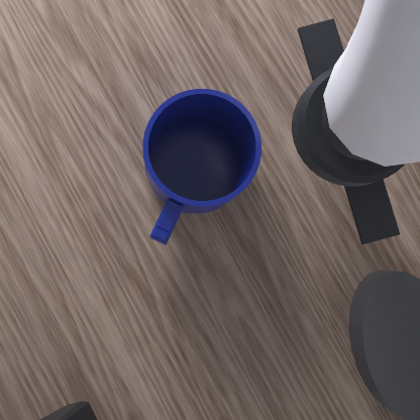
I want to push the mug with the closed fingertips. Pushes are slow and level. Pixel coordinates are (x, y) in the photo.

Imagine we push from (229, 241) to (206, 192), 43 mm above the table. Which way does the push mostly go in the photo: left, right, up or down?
up

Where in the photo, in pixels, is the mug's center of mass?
(194, 164)

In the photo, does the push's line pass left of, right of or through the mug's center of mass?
Through it

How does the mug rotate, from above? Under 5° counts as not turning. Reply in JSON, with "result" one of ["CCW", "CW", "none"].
{"result": "none"}
